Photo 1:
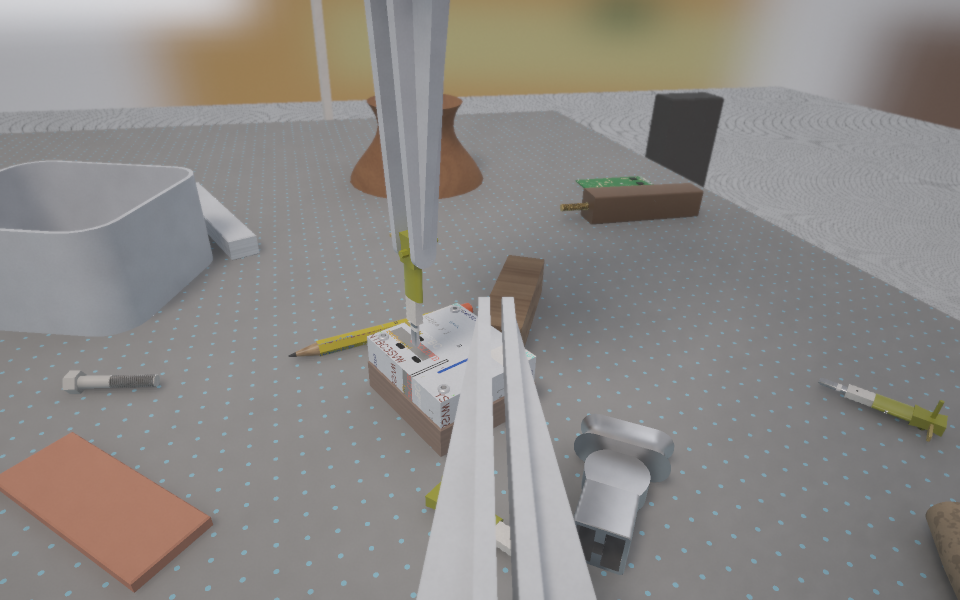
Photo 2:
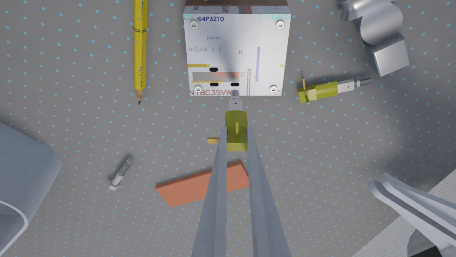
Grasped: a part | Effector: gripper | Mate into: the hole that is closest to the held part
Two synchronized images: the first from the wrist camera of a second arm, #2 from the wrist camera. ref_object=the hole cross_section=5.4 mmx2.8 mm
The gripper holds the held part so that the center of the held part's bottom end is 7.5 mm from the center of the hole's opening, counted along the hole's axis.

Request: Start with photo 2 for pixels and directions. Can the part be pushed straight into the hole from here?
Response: Yes. It's lined up and straight, so guide it straight in.
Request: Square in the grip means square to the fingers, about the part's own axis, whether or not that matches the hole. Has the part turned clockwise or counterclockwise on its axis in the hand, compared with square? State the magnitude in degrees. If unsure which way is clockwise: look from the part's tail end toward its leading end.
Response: Can't tell exactly from this view: somewhere between 7° clockwise and 21° counterclockwise. A closer look or another angle would help.
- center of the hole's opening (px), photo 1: [416, 359]
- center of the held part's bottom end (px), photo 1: [415, 345]
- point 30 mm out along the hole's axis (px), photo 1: [413, 298]
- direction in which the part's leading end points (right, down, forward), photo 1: [-0.03, 0.87, 0.50]
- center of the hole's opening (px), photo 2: [234, 84]
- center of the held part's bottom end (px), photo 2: [235, 90]
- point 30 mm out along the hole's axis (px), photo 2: [235, 112]
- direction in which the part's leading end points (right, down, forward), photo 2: [0.00, -0.62, 0.79]
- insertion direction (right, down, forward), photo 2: [0.00, -0.62, 0.79]
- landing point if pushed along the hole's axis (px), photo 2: [234, 84]
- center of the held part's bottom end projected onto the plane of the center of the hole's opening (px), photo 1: [416, 359]
